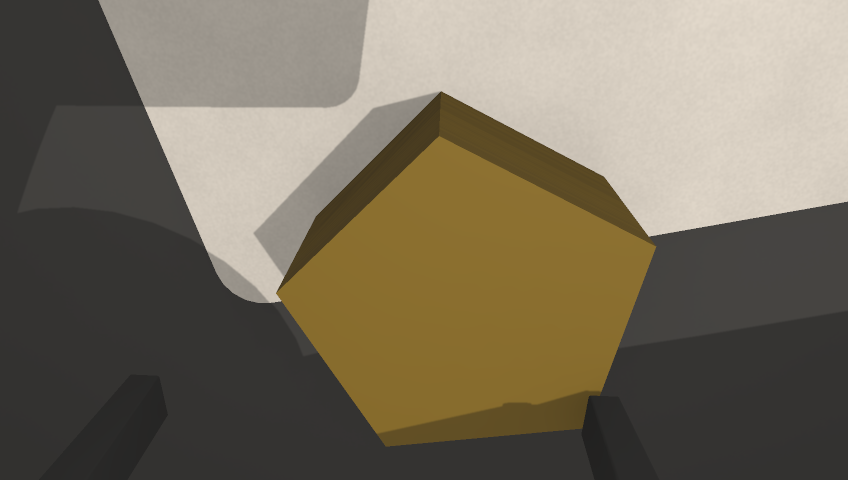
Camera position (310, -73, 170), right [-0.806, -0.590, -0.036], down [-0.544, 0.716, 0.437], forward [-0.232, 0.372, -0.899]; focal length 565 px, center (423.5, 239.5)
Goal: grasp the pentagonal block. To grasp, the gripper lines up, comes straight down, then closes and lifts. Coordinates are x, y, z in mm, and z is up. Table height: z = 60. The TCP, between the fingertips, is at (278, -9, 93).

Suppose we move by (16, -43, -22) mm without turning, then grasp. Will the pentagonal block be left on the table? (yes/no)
yes

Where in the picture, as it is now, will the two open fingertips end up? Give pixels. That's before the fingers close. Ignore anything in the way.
(237, 123) and (660, 138)

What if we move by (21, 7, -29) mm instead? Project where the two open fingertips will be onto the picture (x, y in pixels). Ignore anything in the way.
(123, 283) and (462, 297)

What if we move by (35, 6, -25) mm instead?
(49, 249) and (410, 264)

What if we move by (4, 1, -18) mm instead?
(184, 331) and (547, 347)
